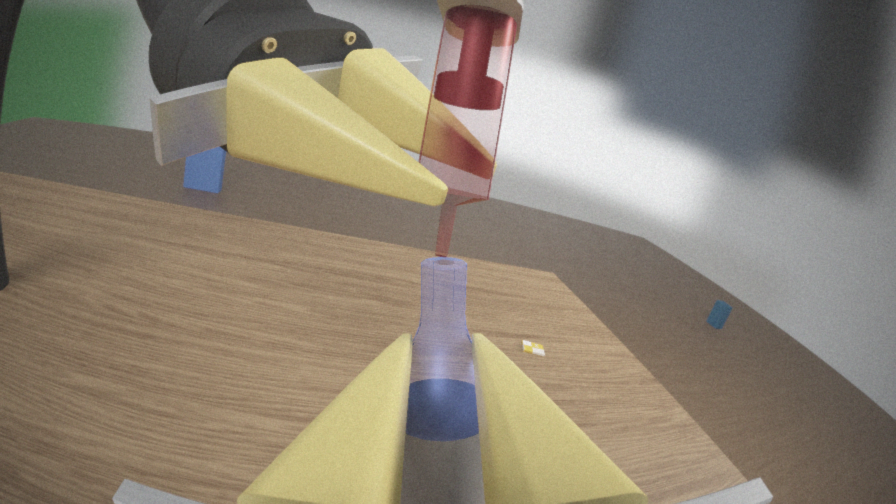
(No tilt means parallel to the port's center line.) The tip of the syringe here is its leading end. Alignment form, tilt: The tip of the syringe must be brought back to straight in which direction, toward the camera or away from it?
The tip must be brought back 4° away from the camera.

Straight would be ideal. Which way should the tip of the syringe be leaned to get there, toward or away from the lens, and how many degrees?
Away from the lens, 4°

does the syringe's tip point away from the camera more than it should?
no

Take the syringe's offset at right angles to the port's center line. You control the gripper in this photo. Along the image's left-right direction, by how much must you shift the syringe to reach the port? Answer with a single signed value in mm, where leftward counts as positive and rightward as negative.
-0.9 mm

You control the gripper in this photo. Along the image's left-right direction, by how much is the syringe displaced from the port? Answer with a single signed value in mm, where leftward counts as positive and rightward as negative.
+0.9 mm

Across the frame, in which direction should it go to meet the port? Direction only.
right

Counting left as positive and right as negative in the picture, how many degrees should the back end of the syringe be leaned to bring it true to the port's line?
8°

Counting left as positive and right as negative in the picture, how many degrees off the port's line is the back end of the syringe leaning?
-8°

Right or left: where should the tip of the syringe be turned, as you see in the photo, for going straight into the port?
right
